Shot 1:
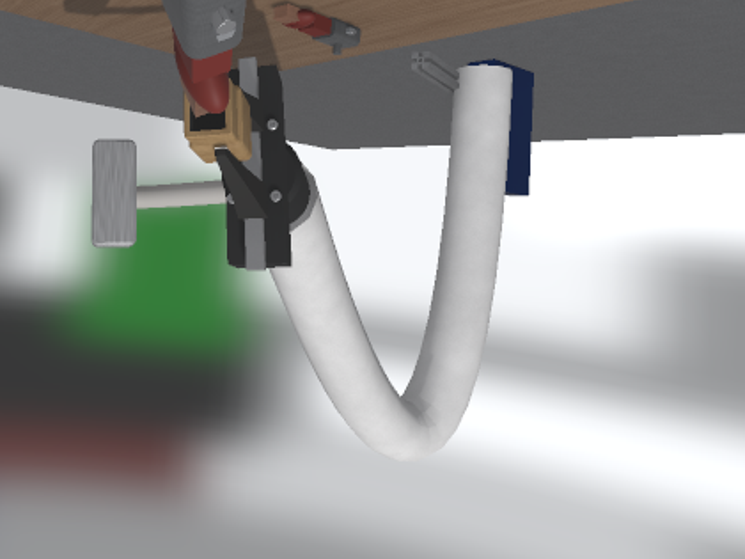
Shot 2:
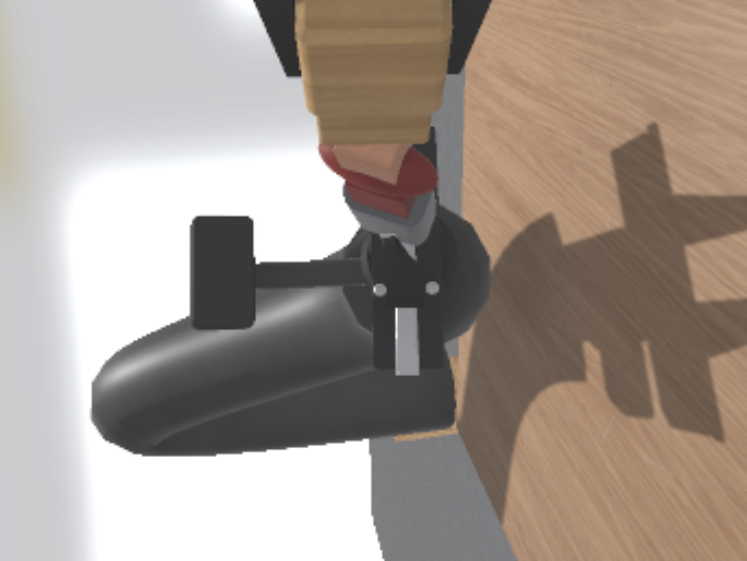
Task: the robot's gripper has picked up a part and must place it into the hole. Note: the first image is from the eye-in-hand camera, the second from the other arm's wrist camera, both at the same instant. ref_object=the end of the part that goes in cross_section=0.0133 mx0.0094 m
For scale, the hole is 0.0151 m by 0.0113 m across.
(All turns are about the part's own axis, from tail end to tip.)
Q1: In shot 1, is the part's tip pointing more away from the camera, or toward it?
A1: Away
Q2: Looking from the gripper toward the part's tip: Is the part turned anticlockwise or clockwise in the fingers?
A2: Anticlockwise
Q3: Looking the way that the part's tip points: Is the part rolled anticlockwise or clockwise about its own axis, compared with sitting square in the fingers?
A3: Anticlockwise
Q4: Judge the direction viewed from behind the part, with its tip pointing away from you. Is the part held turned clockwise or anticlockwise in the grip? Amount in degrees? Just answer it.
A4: 21° anticlockwise
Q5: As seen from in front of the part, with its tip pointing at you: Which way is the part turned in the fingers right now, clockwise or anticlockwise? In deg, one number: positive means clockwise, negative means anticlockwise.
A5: 21
